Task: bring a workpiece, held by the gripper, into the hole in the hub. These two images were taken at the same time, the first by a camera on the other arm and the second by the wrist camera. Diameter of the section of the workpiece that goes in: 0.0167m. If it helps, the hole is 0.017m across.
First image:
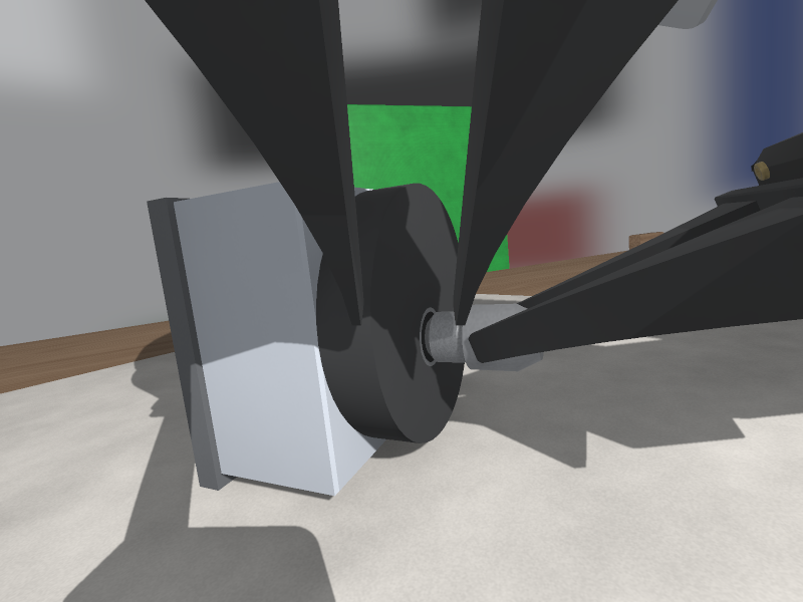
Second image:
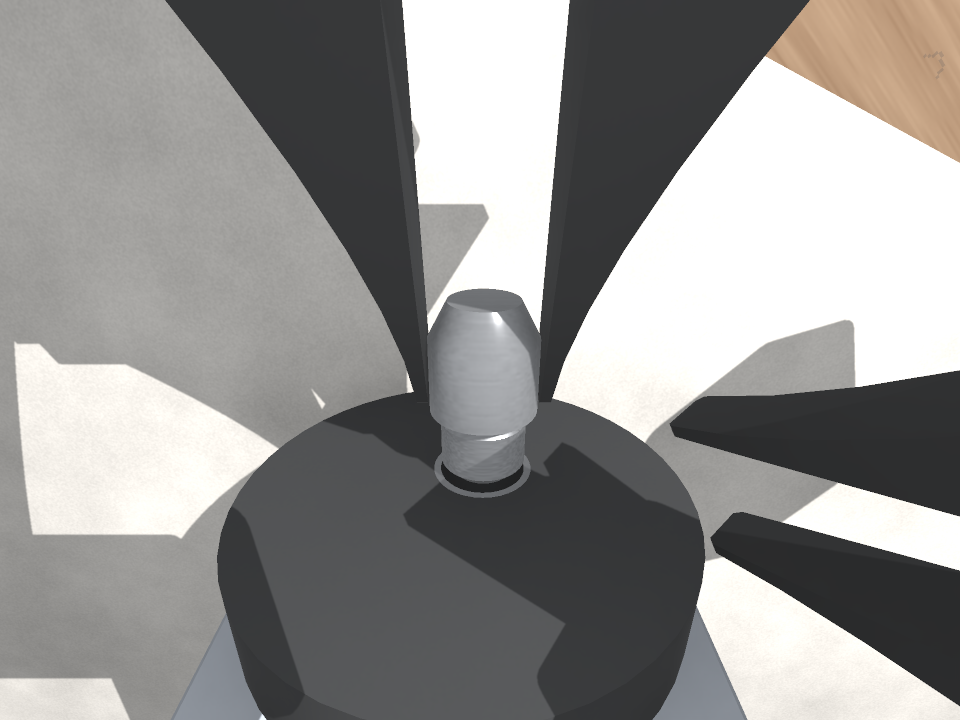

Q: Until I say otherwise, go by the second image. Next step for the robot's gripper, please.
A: It's lined up and straight, so push it straight in.
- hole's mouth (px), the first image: (430, 336)
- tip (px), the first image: (431, 336)
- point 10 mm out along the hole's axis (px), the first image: (459, 336)
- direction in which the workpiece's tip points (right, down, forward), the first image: [-0.91, 0.04, 0.42]
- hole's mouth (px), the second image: (482, 466)
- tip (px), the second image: (482, 465)
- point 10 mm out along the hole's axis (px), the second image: (482, 424)
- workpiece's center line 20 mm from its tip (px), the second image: (483, 378)
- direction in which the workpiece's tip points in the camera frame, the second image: [-0.01, 0.91, 0.42]
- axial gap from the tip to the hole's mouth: 0.2 mm
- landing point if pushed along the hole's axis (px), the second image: (482, 466)
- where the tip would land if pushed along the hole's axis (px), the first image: (430, 336)
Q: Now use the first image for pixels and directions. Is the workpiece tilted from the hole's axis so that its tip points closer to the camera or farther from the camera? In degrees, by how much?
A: 0°
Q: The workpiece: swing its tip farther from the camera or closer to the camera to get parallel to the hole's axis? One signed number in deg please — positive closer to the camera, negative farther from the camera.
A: 0
